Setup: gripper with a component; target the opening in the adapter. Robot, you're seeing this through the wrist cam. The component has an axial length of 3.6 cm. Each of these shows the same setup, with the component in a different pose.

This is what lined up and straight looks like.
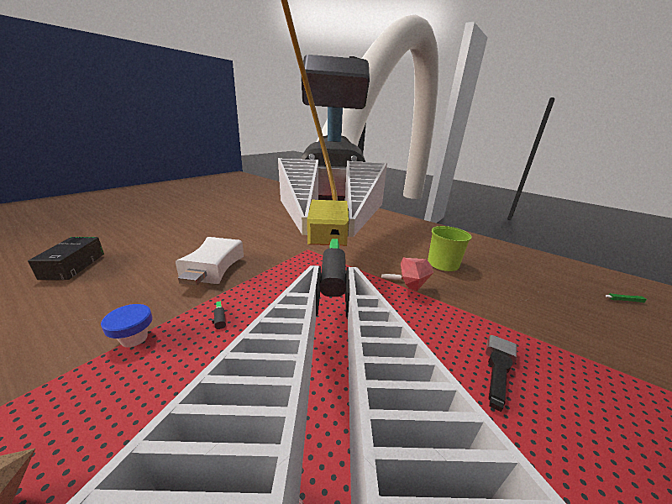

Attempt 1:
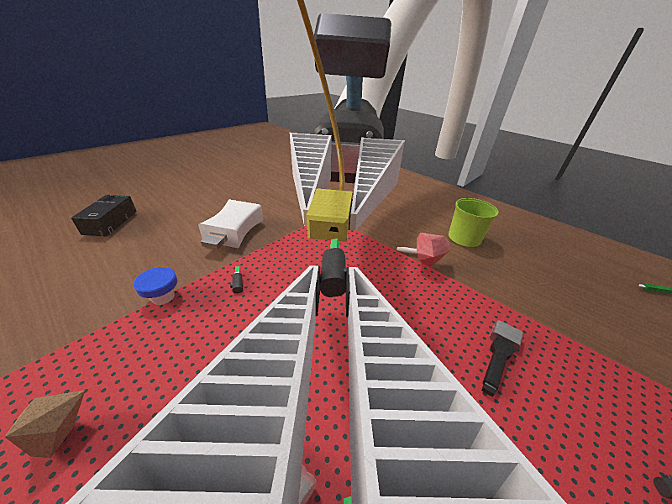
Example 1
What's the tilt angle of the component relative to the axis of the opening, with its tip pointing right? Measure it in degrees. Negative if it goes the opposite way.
-4

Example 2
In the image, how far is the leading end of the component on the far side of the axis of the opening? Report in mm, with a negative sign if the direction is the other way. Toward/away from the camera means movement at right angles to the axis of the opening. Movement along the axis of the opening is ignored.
-1

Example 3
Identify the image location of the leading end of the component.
(334, 241)

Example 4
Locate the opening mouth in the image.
(334, 229)

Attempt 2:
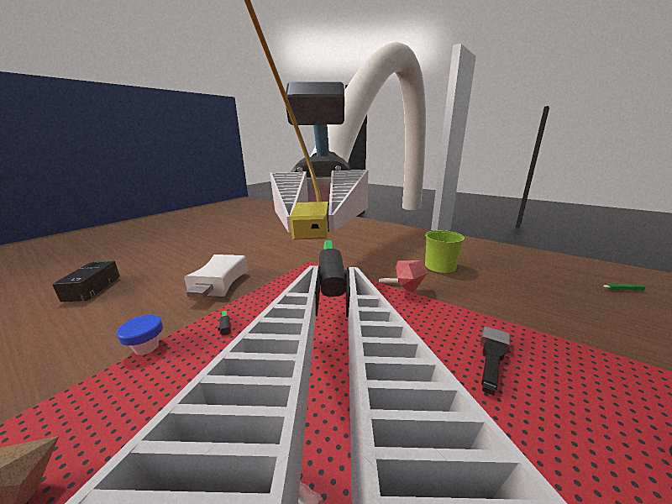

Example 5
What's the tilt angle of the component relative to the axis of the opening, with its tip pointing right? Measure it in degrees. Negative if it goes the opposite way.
-6

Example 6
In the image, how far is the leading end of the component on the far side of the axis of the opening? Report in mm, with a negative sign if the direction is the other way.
-4

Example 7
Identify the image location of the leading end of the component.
(328, 242)

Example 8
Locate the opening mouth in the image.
(314, 226)

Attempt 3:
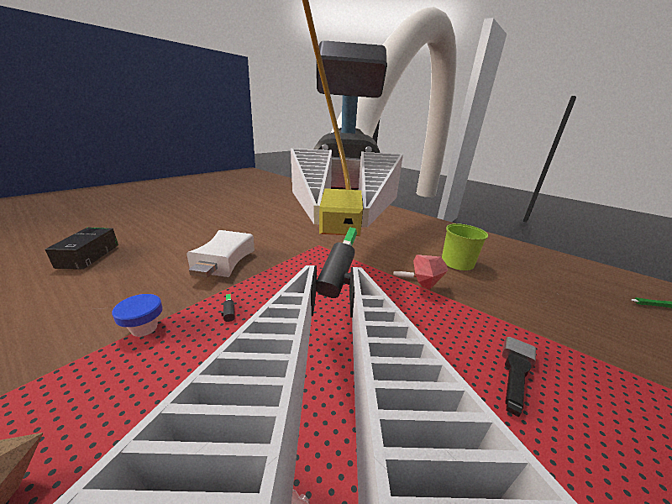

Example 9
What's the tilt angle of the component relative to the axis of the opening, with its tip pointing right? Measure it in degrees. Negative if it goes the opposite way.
15

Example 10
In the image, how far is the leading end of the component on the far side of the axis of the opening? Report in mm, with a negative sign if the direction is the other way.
0

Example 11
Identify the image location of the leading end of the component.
(352, 229)

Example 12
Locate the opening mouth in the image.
(348, 221)

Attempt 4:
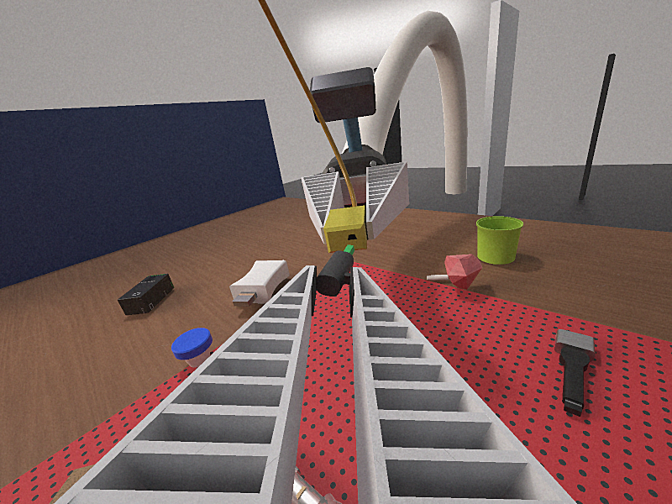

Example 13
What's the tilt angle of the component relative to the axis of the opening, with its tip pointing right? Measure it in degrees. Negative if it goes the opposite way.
10

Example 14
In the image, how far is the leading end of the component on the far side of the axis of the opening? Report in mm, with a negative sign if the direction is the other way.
0

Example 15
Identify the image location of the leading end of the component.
(350, 247)

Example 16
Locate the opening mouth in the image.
(352, 237)
